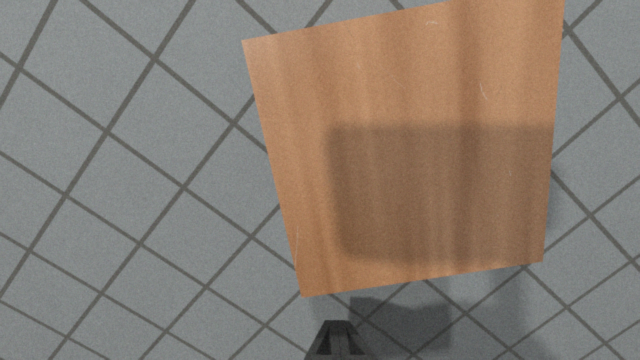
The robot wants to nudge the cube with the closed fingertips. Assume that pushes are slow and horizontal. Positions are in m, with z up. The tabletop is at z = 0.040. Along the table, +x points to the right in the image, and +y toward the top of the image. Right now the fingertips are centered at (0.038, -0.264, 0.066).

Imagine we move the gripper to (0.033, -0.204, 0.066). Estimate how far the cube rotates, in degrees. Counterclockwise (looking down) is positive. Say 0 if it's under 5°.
-17

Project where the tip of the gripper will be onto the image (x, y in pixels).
(324, 194)

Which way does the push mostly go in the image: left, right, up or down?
up

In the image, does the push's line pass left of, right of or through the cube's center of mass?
Left of it

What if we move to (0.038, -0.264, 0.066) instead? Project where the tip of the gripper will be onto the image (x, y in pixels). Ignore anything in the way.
(336, 335)

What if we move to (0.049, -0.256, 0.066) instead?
(363, 318)

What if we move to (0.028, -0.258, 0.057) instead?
(311, 307)
